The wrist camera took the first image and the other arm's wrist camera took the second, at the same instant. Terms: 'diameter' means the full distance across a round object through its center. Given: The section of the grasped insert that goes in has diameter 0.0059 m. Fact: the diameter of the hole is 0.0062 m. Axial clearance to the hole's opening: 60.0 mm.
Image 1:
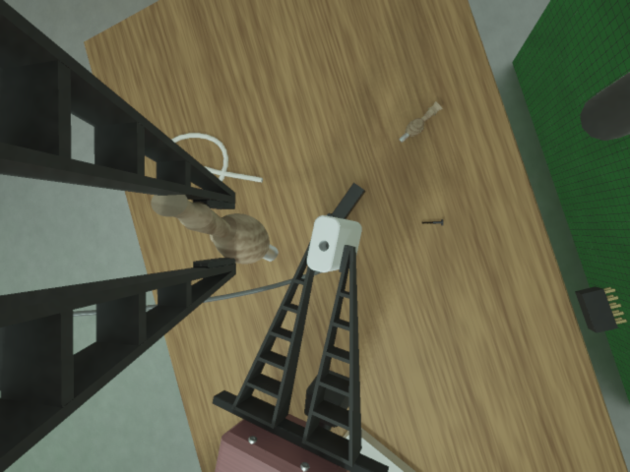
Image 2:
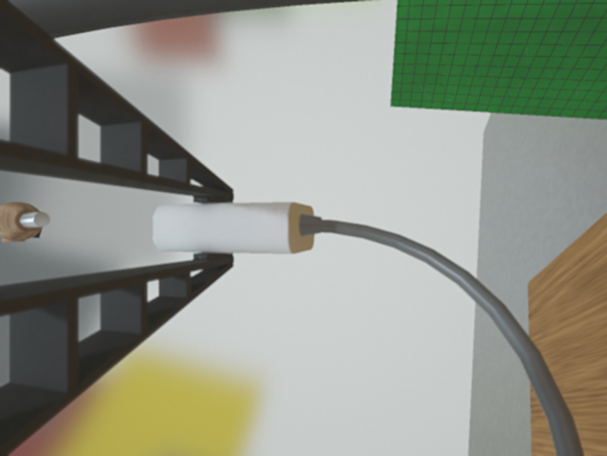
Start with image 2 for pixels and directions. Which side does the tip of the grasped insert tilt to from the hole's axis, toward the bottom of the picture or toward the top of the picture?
up
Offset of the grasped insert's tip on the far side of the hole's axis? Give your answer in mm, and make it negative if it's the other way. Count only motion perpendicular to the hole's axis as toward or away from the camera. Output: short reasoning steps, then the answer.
Image 2: tip at (41, 219), hole at (179, 225)
Image 1: tip at (271, 253), hole at (323, 245)
Let g be the gap along the axis, d the offset away from image 2's camera, and s the offset downward in image 2
s ≈ -2.4 mm
In image 2 it looks 50.2 mm out along the axis: 0.82 g - 0.58 d - 0.01 s = 50.2
In image 1 it looks 2.6 mm across the axis (down is positive): -0.97 d - 0.26 s = 2.6
Solving: g = 59.7 mm, d = -2.0 mm
=> -2.0
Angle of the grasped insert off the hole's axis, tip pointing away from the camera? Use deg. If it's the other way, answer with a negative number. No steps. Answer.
-15
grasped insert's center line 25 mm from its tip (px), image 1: (236, 236)
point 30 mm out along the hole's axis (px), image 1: (300, 246)
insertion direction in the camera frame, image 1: [0.39, 0.02, 0.92]
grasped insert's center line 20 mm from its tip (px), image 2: (18, 221)
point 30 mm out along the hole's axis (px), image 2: (109, 225)
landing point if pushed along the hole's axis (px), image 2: (176, 218)
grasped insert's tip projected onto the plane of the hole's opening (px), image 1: (327, 250)
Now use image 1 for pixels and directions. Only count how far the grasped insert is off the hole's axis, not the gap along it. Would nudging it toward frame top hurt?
No
